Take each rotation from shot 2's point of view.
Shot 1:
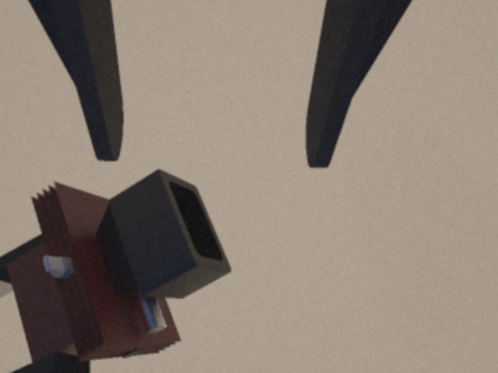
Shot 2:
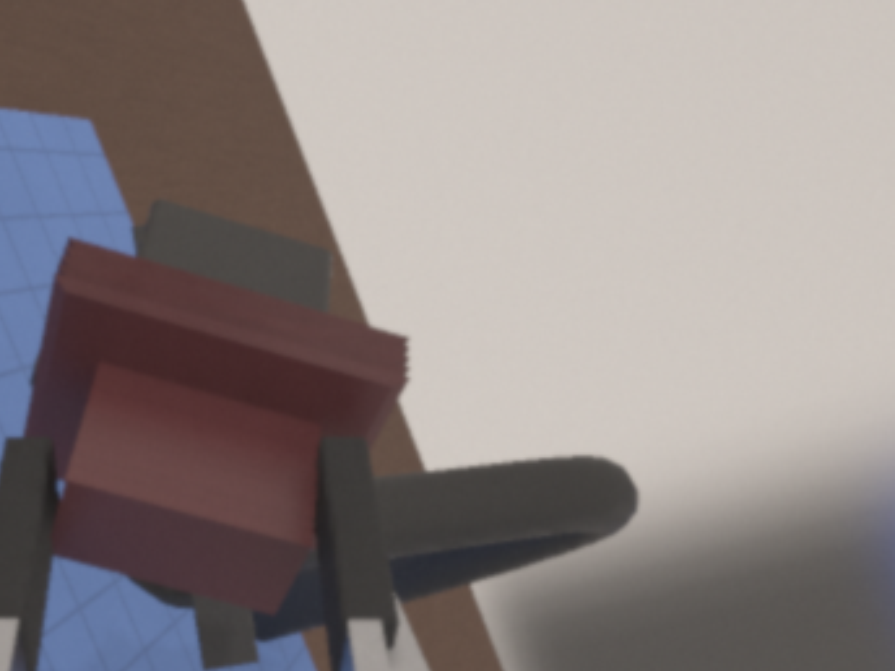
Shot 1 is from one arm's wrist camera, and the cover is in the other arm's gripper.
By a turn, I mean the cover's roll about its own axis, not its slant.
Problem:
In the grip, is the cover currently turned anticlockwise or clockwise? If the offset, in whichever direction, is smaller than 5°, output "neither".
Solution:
Clockwise
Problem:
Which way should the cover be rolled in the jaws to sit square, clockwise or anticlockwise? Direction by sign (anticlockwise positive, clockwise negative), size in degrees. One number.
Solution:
+14.7
